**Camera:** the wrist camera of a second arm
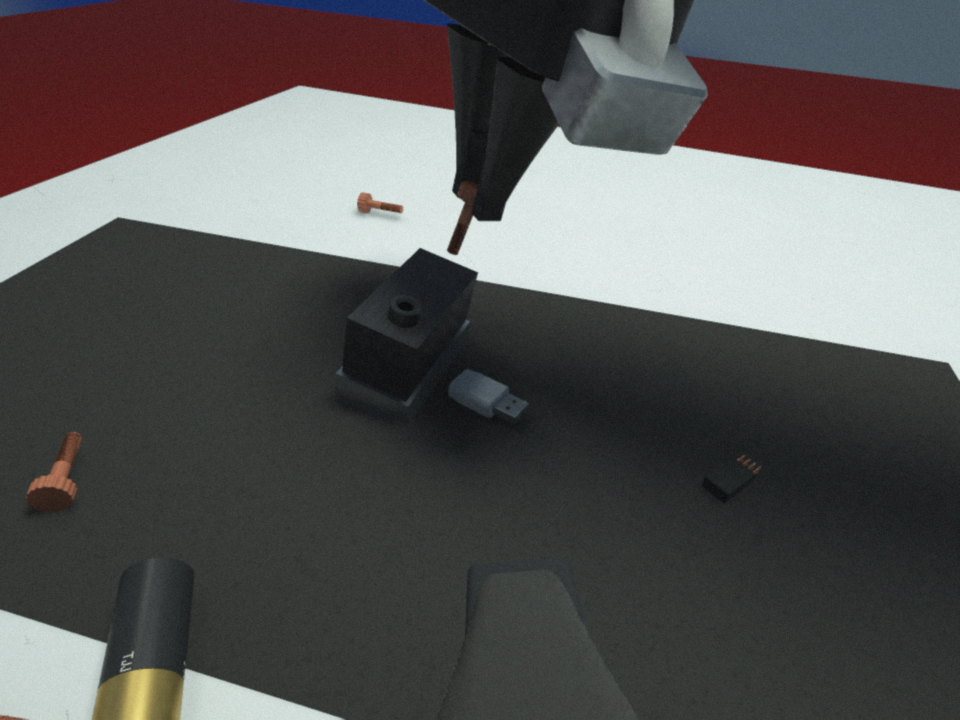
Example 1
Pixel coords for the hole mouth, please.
[406, 304]
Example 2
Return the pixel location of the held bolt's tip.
[452, 252]
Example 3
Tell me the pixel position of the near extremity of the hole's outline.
[404, 309]
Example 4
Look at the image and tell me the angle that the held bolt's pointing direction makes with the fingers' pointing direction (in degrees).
8.7°
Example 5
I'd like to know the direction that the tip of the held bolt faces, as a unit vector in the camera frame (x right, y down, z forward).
[-0.36, 0.77, 0.52]
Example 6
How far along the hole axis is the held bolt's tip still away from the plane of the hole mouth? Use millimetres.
4 mm
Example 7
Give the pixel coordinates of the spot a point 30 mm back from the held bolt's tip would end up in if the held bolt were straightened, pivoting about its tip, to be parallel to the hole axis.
[465, 194]
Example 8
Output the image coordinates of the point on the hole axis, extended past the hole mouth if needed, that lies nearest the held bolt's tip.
[407, 296]
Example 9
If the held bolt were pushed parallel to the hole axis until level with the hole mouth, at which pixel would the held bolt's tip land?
[450, 259]
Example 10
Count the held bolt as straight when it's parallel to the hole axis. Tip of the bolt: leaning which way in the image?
Left
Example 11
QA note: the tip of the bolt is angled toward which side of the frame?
Left
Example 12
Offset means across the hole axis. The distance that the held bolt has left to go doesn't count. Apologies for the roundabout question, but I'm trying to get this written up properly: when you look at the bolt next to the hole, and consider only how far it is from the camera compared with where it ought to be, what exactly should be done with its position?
Move it closer to the camera
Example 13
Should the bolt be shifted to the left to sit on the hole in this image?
Yes
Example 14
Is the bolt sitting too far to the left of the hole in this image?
No
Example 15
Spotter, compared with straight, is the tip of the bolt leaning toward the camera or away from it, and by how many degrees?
Toward the camera, 8.4°
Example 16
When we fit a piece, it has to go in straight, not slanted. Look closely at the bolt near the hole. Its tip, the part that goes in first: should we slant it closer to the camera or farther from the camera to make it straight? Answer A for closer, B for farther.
B
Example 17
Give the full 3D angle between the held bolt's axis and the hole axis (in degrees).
11.6°
